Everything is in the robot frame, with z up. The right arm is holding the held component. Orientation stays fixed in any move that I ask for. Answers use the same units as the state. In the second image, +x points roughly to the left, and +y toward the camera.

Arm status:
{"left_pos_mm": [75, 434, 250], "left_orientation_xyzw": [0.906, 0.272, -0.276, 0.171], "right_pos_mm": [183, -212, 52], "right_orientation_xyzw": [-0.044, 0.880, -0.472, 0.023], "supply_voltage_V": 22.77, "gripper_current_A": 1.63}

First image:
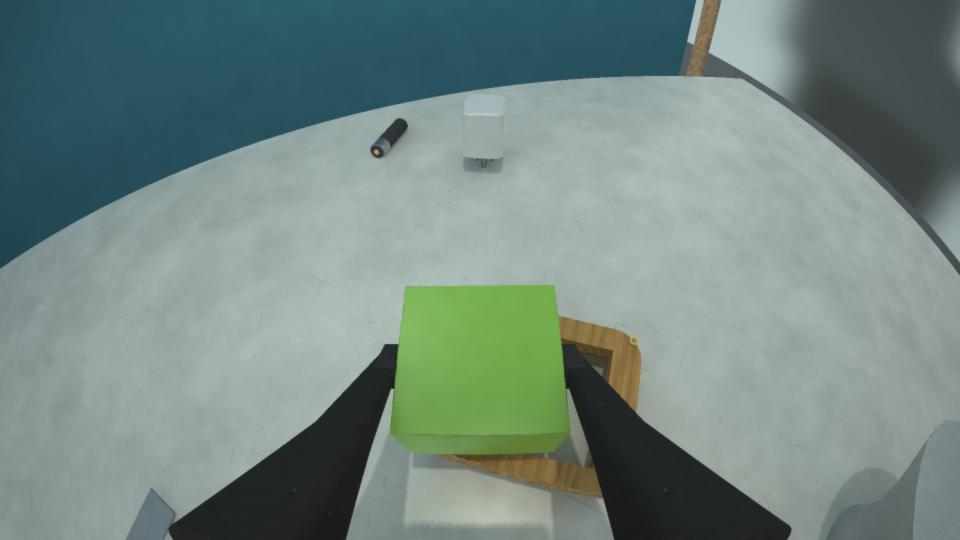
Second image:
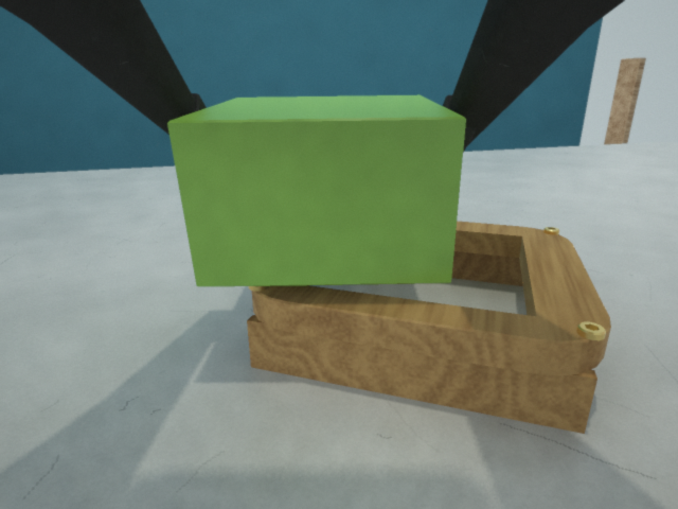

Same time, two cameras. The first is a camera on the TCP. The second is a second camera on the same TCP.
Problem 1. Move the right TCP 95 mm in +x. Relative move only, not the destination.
[95, 0, 0]
